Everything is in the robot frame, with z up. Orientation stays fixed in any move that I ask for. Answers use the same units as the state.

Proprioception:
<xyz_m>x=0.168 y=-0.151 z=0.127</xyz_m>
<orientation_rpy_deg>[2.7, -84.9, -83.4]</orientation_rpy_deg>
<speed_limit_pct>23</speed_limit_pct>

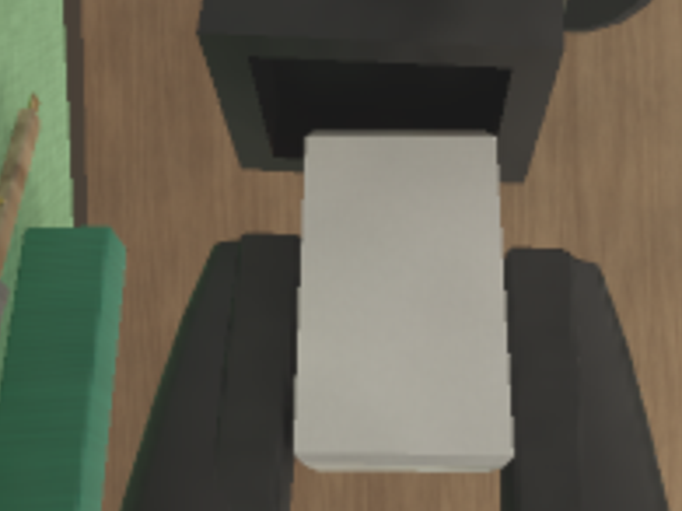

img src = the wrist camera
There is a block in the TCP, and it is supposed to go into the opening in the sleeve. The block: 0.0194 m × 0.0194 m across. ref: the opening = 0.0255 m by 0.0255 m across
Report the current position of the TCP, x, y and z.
x=0.168 y=-0.151 z=0.127
